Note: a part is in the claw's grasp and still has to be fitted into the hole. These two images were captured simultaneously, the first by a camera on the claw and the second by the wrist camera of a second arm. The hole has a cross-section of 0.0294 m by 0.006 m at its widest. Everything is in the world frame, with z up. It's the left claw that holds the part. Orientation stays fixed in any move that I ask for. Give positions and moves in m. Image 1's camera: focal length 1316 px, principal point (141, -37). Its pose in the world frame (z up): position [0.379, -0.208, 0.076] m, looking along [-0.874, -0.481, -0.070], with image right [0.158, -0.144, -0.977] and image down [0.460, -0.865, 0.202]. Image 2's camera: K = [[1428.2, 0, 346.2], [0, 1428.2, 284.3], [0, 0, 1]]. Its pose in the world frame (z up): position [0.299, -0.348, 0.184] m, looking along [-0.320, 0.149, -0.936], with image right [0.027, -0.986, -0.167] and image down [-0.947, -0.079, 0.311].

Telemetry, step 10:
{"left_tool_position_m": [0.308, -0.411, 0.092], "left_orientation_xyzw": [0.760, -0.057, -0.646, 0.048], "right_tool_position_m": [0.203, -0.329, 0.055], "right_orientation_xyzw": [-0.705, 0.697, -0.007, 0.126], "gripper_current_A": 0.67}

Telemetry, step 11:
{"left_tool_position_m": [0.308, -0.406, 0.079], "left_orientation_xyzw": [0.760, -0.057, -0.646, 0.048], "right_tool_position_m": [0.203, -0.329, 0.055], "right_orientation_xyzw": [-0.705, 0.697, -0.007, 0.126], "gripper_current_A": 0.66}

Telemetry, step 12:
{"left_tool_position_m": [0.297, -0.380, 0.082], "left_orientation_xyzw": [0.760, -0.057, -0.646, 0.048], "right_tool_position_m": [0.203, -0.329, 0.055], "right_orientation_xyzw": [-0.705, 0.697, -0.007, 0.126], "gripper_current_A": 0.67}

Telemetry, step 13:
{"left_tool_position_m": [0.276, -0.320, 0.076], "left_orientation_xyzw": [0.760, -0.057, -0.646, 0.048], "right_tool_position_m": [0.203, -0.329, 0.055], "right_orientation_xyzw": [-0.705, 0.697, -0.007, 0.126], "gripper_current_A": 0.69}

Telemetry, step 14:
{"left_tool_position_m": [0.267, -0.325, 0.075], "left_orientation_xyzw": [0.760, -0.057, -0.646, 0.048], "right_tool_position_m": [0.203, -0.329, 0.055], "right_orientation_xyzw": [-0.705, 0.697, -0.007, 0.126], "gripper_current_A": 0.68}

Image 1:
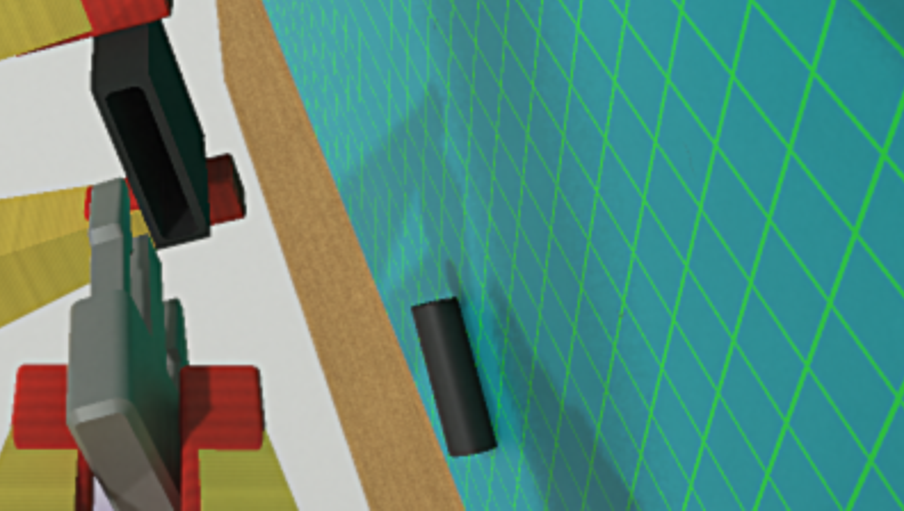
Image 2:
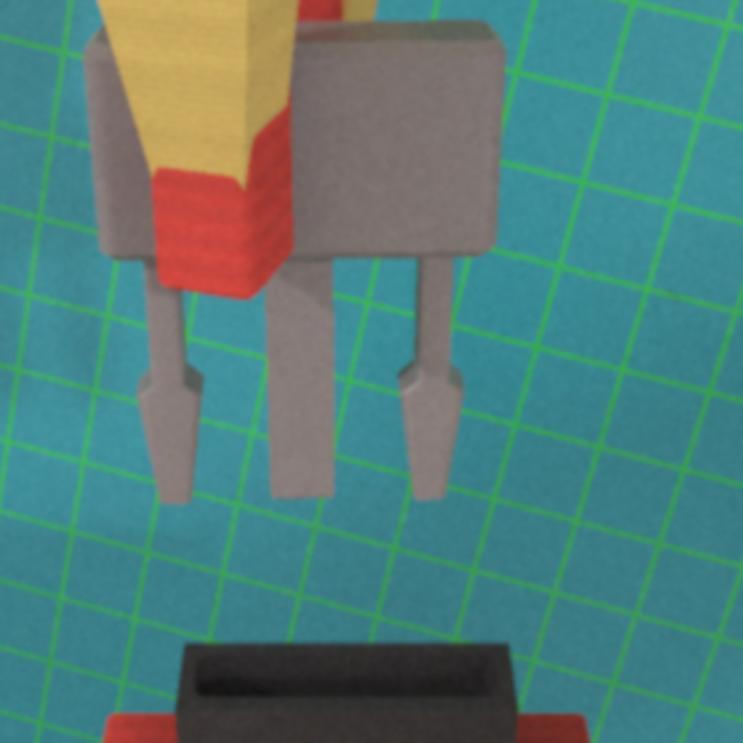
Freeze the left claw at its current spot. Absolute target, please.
[0.267, -0.325, 0.075]
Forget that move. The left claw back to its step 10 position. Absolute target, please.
[0.308, -0.411, 0.092]
